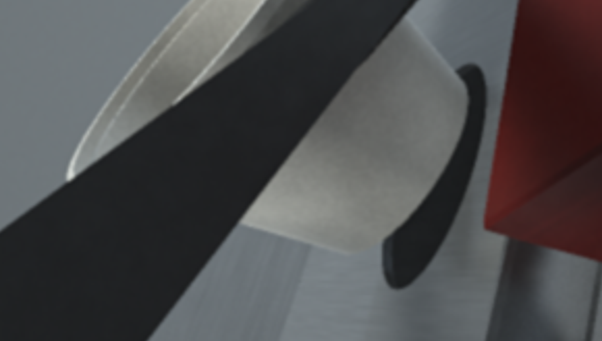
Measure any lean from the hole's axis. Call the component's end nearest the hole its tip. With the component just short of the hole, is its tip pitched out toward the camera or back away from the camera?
Back away from the camera
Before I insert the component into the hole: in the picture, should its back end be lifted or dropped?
Dropped
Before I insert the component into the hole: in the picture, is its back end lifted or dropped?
Lifted
